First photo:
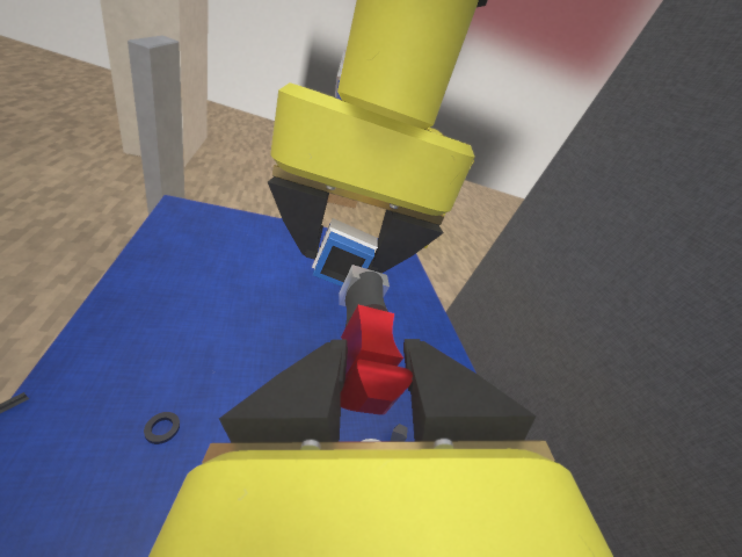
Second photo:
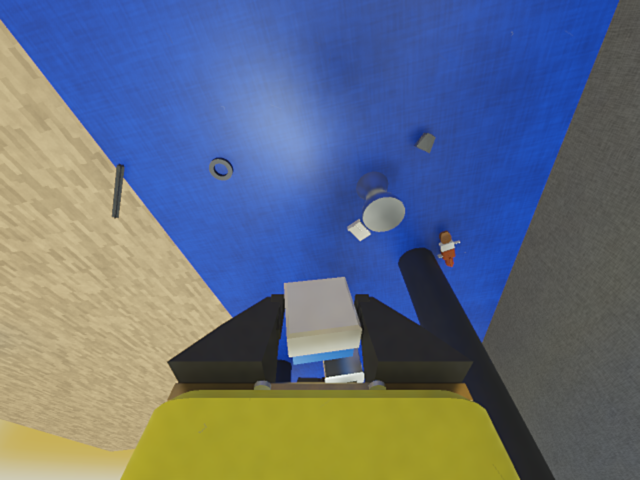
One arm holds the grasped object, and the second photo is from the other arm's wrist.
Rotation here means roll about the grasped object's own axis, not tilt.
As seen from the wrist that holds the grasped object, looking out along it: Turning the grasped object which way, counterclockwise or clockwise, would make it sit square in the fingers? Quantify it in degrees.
24° counterclockwise
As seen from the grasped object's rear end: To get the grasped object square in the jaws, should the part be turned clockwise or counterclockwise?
Counterclockwise
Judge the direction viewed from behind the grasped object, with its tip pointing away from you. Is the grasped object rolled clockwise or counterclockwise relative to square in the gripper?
Clockwise
